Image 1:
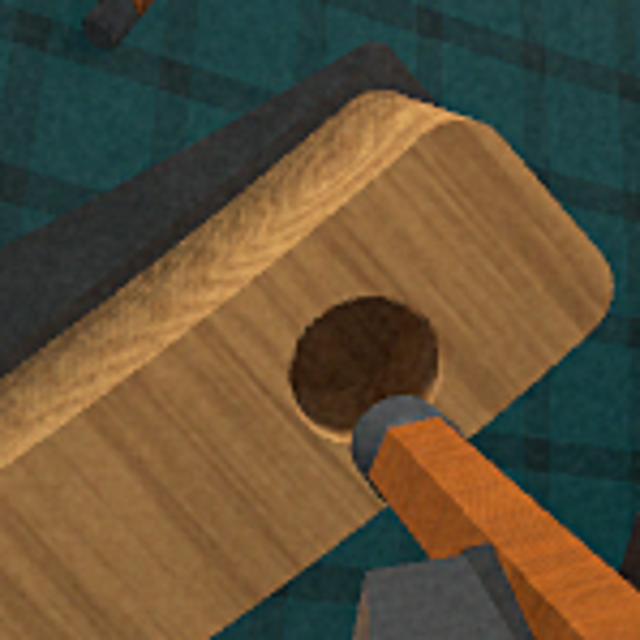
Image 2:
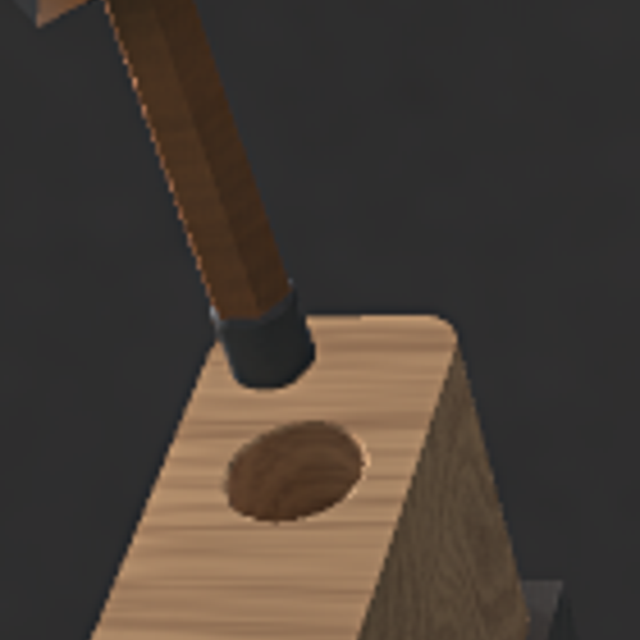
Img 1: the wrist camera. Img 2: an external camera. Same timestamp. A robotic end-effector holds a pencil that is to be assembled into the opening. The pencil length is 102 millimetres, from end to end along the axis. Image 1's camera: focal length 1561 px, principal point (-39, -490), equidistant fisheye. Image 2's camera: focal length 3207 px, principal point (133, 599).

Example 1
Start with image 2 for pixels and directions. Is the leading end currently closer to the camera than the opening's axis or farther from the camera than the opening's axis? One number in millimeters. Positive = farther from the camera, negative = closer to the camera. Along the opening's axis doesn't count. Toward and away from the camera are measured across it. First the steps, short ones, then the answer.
Image 2: leading end at (276, 369), opening at (294, 471)
Image 1: leading end at (397, 439), opening at (366, 371)
Let g be the gap along the axis, d the offset away from image 2's camera, and s the offset to the right in image 2
s ≈ 1.5 mm
In image 2 it looks 11.0 mm out along the axis: 0.77 g + 0.63 d = 11.0
In image 1 it looks -1.5 mm across the axis (right is positive): 0.86 d + 0.51 s = -1.5
Solving: g = 16.4 mm, d = -2.6 mm
Answer: -2.6

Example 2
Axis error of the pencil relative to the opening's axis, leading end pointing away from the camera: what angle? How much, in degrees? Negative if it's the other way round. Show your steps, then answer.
If it were straight, the pencil would be seen about 52° from end-on
It's seen about 56° from end-on
Its tail end leans 56 - 52 = 4° farther from the camera, so its leading end points closer to the camera
Answer: -4
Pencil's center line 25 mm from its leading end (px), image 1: (457, 504)
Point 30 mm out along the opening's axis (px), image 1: (426, 451)
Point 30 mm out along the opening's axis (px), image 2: (228, 261)
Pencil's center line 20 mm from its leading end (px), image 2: (224, 219)
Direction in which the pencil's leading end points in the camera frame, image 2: [0.30, 0.74, 0.60]
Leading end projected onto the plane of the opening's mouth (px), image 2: (311, 481)
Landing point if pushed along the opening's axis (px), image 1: (367, 397)
